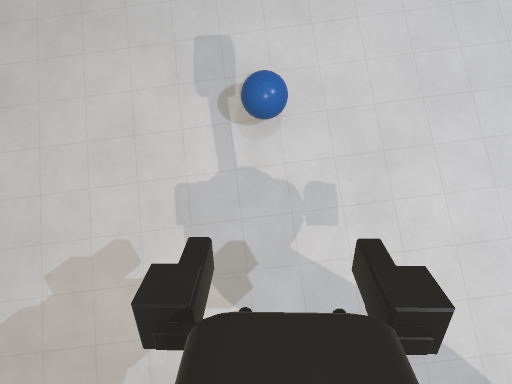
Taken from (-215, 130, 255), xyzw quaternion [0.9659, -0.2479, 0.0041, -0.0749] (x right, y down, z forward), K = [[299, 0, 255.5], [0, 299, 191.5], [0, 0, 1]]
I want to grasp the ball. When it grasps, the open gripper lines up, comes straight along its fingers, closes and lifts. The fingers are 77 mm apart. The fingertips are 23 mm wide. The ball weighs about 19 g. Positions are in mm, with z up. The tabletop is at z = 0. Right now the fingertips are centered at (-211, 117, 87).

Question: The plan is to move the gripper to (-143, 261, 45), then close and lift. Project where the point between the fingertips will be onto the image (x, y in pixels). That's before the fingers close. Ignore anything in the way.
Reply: (265, 40)

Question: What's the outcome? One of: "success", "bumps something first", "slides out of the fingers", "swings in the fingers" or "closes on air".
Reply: closes on air
